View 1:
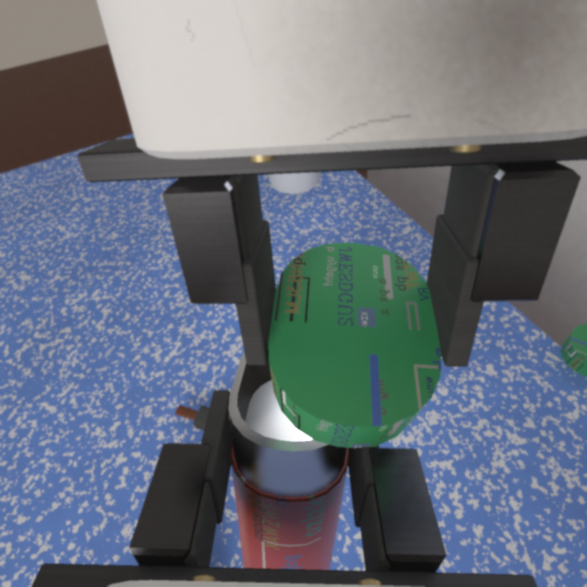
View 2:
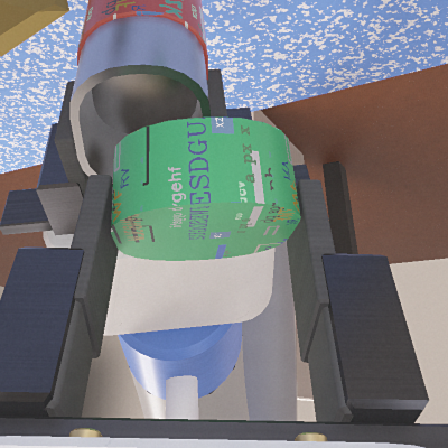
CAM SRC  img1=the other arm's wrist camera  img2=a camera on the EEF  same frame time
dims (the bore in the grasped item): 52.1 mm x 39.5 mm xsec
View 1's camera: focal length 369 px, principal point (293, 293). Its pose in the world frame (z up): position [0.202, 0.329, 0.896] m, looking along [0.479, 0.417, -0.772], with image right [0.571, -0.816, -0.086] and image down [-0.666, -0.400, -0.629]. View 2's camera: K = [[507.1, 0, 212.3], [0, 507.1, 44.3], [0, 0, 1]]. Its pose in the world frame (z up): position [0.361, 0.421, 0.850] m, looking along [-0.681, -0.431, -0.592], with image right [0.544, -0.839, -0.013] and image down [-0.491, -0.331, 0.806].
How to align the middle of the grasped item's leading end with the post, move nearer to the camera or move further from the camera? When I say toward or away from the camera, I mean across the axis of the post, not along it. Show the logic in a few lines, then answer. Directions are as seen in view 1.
View 1: leading end at (345, 351), post at (293, 380)
View 2: leading end at (201, 163), post at (142, 135)
Let g be the gap along the axis, d the offset away from view 1's camera, and s the offset to the right in view 1
s ≈ 15.7 mm
In view 1 it looks 9.0 mm out along the axis: 0.69 g + 0.72 d - 0.07 s = 9.0
In view 2 it looks 6.8 mm out along the axis: 0.72 g - 0.7 d - 0.04 s = 6.8
Solving: g = 12.4 mm, d = 2.1 mm
Final answer: nearer
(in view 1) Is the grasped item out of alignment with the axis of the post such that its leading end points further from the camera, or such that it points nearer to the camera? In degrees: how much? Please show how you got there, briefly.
If it were straight, the grasped item would be seen about 48° from end-on
It's seen about 28° from end-on
Its rear end leans 48 - 28 = 20° nearer to the camera, so its leading end points further from the camera
Final answer: further, 20 degrees
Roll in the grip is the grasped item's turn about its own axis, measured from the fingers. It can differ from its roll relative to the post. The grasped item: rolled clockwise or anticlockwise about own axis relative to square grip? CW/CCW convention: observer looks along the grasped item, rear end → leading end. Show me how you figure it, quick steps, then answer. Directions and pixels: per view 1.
Across its leading end, its midline runs from (275, 346) to (417, 356)
Square in the fingers, that would run from (275, 348) to (417, 354)
So it's rolled about 2° clockwise
Final answer: clockwise
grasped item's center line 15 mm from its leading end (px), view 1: (351, 326)
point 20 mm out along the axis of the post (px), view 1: (294, 331)
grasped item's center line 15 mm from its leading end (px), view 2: (204, 221)
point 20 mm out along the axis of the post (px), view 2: (140, 194)
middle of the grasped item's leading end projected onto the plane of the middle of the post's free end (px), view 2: (198, 129)
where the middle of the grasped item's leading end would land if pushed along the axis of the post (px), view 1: (342, 380)
